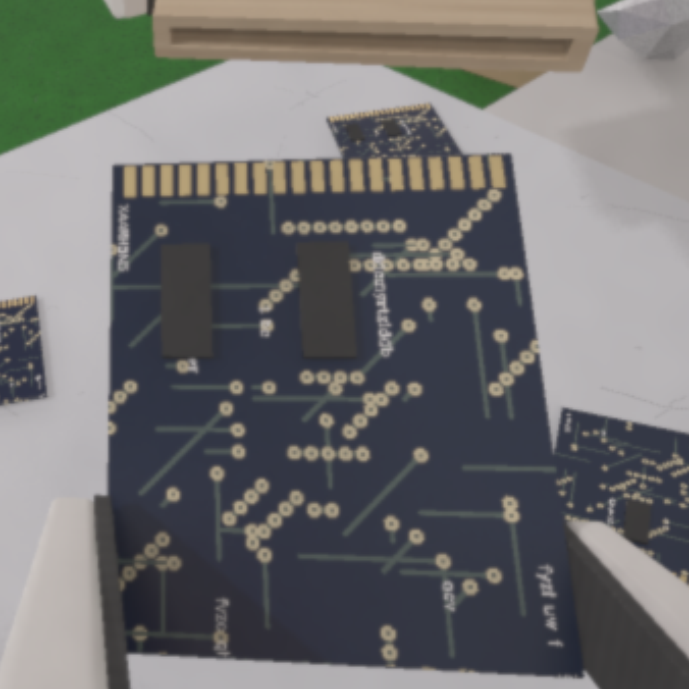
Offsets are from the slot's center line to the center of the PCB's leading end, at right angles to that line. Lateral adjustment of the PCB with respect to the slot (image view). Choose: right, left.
Right
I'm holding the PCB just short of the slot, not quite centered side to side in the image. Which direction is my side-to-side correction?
Rightward.
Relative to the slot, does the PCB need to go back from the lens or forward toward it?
Forward toward the lens, 3.3 mm.
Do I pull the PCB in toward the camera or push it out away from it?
Pull it in toward the camera, 3.3 mm.
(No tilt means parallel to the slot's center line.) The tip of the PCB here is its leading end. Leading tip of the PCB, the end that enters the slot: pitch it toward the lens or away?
Away
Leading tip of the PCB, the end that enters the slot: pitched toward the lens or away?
Toward the lens
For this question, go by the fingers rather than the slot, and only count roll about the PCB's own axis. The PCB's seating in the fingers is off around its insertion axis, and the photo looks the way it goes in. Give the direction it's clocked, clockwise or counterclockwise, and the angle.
counterclockwise, 10°
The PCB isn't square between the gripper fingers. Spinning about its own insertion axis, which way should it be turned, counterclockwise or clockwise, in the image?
clockwise
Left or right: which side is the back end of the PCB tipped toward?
Right
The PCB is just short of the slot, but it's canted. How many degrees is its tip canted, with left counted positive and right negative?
+6°
